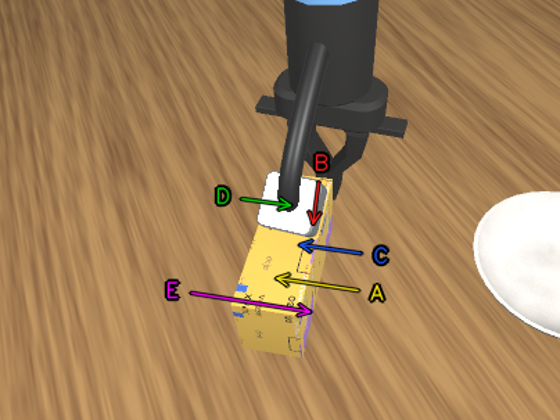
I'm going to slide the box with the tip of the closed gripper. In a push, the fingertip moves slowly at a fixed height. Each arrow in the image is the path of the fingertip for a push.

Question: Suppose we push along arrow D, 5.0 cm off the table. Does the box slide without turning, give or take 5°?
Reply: No.
